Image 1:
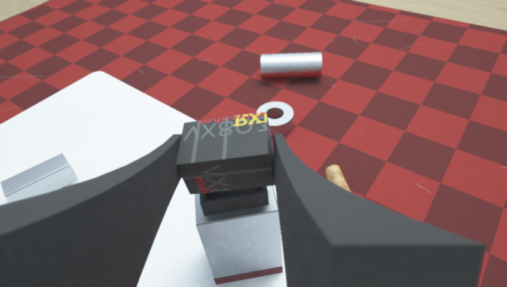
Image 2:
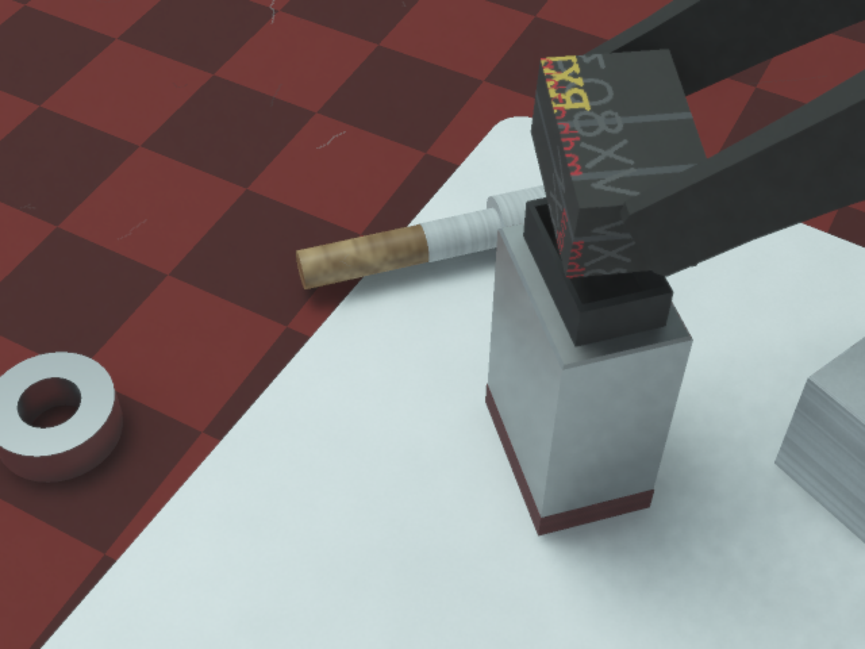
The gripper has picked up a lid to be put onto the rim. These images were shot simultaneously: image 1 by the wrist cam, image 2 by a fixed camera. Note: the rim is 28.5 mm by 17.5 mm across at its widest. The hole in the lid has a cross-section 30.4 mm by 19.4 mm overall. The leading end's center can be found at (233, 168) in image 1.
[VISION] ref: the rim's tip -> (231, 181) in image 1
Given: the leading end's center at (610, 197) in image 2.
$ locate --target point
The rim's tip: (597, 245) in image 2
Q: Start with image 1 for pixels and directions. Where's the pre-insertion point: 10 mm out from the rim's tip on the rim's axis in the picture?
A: (229, 166)
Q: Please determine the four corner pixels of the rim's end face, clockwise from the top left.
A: (198, 171), (261, 161), (268, 191), (200, 203)
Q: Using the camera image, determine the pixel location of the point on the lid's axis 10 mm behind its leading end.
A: (227, 151)
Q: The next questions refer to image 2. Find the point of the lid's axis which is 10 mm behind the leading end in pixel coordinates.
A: (618, 158)
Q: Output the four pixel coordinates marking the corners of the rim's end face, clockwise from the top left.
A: (526, 201), (613, 183), (673, 292), (580, 313)
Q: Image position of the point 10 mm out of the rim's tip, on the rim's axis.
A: (603, 205)
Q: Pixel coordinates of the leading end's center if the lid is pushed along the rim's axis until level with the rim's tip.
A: (603, 237)
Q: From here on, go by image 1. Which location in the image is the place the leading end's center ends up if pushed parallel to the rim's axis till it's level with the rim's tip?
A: (236, 183)
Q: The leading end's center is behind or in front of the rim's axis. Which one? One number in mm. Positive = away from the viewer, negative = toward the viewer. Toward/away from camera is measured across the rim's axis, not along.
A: -1.8
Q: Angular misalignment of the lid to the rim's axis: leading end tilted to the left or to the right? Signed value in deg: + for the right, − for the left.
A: +5
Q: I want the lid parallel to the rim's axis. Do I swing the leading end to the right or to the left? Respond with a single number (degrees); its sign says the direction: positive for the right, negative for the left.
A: -5
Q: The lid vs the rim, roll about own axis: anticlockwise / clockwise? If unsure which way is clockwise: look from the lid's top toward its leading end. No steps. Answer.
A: clockwise
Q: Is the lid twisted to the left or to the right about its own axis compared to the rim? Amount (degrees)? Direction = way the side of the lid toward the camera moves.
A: left, 9°
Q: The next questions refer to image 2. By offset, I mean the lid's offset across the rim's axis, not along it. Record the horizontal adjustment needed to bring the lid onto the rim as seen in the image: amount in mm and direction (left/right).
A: 0.8 mm left
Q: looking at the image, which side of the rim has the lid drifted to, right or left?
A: right
